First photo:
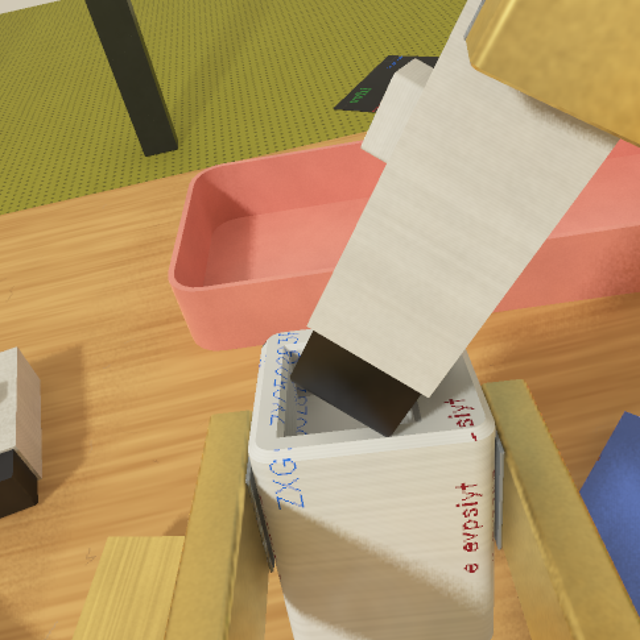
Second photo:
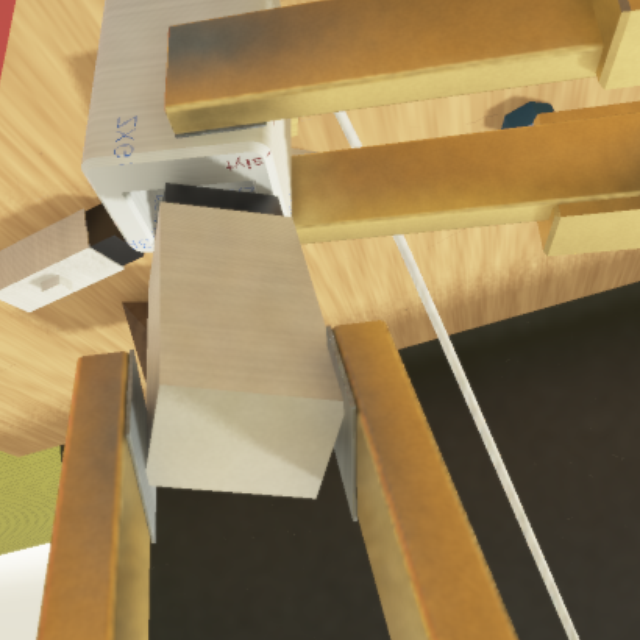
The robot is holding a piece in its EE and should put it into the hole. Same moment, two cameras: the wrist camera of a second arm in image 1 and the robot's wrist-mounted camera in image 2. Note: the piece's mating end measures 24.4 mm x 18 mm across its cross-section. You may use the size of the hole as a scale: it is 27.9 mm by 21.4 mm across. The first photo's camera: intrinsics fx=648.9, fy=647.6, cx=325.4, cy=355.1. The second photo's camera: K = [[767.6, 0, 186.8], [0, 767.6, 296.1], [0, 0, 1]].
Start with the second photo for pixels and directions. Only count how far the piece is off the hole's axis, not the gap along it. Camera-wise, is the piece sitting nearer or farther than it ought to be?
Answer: nearer

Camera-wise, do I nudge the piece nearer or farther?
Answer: farther

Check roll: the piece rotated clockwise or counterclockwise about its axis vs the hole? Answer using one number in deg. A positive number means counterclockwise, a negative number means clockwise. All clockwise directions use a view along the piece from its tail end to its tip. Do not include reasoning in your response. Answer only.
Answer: -22

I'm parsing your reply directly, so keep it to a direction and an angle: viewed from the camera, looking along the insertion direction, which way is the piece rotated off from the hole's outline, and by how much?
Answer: clockwise 22°

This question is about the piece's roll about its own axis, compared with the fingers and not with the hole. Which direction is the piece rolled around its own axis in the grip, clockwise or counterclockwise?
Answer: clockwise

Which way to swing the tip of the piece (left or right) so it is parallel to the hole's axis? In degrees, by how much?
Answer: right, 4°

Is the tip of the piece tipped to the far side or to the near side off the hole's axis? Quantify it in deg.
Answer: far side, 31°

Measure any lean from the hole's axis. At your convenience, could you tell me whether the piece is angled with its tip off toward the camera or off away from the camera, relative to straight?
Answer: Away
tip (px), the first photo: [361, 368]
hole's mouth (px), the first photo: [344, 378]
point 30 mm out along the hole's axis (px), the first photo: [323, 218]
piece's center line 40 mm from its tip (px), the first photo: [485, 163]
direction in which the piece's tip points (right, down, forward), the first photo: [-0.37, 0.68, 0.64]
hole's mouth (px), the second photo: [199, 215]
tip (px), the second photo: [215, 224]
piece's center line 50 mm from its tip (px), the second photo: [232, 365]
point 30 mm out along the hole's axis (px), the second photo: [191, 336]
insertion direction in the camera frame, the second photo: [0.06, -0.90, 0.43]
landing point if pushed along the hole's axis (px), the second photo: [216, 206]
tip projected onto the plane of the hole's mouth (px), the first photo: [364, 391]
